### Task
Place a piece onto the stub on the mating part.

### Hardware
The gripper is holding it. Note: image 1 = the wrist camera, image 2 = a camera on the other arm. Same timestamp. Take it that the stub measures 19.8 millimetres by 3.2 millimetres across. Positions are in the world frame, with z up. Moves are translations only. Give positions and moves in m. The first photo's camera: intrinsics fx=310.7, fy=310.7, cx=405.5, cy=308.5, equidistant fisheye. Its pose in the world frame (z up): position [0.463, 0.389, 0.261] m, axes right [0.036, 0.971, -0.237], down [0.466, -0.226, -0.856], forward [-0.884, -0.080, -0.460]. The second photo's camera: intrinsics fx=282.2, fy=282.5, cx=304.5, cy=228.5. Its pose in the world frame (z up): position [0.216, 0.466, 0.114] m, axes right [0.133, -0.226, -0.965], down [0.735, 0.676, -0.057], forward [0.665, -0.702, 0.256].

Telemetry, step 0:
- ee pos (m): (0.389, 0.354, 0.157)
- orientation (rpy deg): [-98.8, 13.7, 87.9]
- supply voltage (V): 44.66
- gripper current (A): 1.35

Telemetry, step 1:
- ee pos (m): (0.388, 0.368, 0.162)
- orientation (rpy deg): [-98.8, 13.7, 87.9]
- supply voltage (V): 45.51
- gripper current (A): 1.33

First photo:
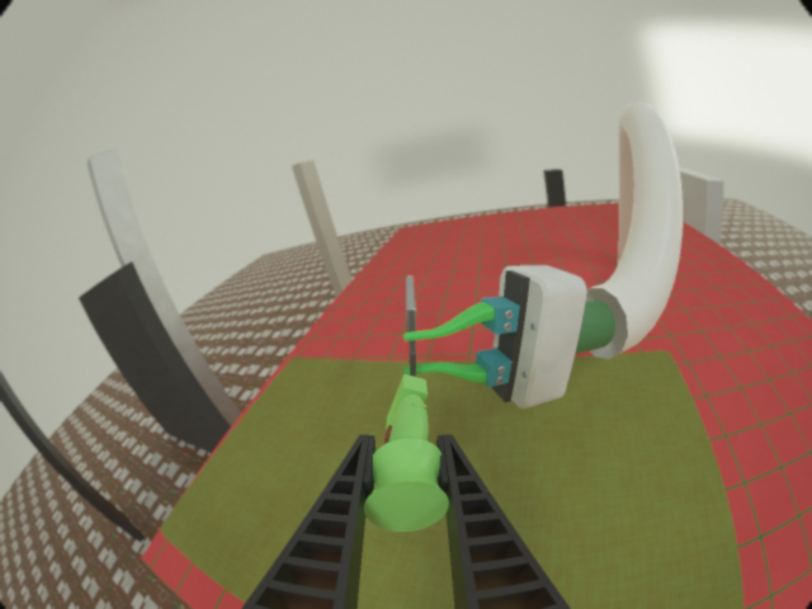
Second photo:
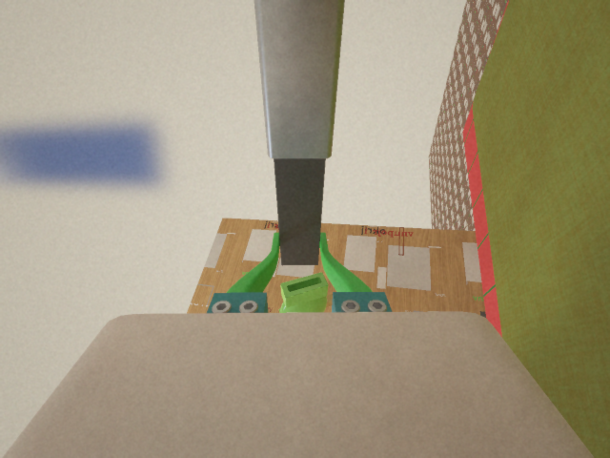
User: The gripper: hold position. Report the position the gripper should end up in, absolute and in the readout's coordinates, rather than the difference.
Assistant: (0.388, 0.368, 0.162)
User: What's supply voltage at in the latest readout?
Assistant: 45.51 V
